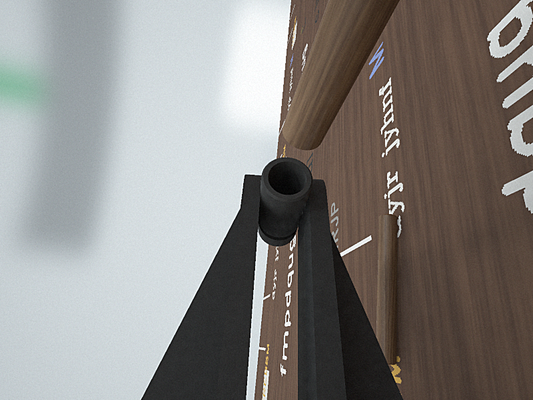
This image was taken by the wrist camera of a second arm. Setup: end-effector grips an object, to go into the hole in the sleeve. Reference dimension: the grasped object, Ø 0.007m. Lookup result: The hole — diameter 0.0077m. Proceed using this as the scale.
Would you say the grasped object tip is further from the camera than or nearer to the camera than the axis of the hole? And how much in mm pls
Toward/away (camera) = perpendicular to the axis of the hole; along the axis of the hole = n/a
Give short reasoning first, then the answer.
Leading end at [301, 135], hole at [287, 177]
Gap along the axis ≈ 12.0 mm
Pushed straight in, it lands at [293, 172]
Its miss has a component of 6.2 px further from the camera
Scale that way ≈ 4.31 px/mm
Offset = 6.2 / 4.31 = 1.4 mm
Answer: further, 1.4 mm

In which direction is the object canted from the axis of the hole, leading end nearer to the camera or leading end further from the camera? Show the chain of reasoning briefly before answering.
If it were straight, the object would be seen about 39° from end-on
It's seen about 43° from end-on
Its back end leans 43 - 39 = 4° further from the camera, so its leading end points nearer to the camera
Answer: nearer

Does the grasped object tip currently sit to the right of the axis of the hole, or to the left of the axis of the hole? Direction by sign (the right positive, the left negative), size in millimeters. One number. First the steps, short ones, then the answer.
Leading end at [301, 135], hole at [287, 177]
Gap along the axis ≈ 12.0 mm
Pushed straight in, it lands at [293, 172]
Its miss has a component of 4.7 px to the right
Scale that way ≈ 5.05 px/mm
Offset = 4.7 / 5.05 = 0.9 mm
Answer: +0.9

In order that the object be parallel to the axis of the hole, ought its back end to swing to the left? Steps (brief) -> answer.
Leading end at [301, 135]
20 mm back along its center line: [351, 26]
If it were straight, that would be at [326, 26]
The difference has a component of 24.4 px to the right
At about 8.72 px/mm, that's 24.4 / 8.72 = 2.8 mm
Its back end leans asin(2.8 / 20) = 8° that way, so its leading end points to the left
Answer: yes
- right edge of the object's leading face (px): [318, 140]
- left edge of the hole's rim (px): [268, 173]
